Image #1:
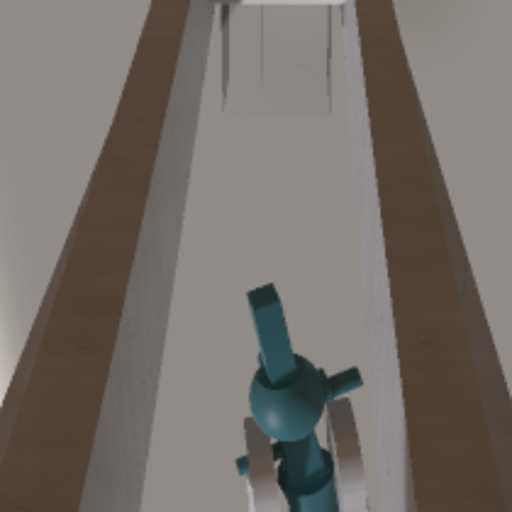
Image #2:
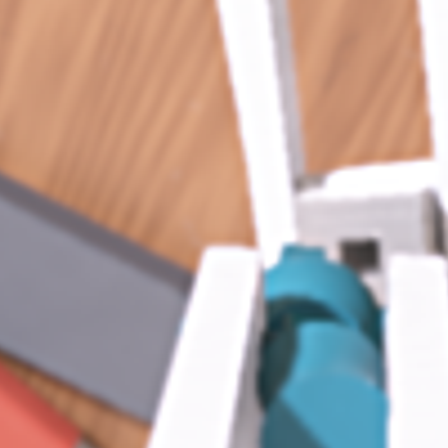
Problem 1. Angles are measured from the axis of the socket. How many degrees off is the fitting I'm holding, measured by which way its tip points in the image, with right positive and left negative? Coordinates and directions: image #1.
-10°
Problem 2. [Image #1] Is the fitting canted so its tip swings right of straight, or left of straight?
Left
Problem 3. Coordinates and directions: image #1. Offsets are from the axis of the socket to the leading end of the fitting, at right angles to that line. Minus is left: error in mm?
-2.0 mm
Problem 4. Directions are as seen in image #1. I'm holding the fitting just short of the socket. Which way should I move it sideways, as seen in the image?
Right.
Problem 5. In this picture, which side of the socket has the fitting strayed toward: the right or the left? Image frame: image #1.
It has strayed toward the left.
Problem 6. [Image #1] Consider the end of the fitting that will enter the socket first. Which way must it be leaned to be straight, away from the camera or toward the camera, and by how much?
Away from the camera, 7°
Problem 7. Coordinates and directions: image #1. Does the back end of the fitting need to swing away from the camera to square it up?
No
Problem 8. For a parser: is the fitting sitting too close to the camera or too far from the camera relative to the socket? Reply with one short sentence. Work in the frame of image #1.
It is too close to the camera.
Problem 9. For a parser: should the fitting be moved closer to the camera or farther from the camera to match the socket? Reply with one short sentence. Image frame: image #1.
It should be moved farther from the camera.
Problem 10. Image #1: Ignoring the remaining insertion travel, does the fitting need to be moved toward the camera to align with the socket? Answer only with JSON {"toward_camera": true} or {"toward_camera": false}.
{"toward_camera": false}
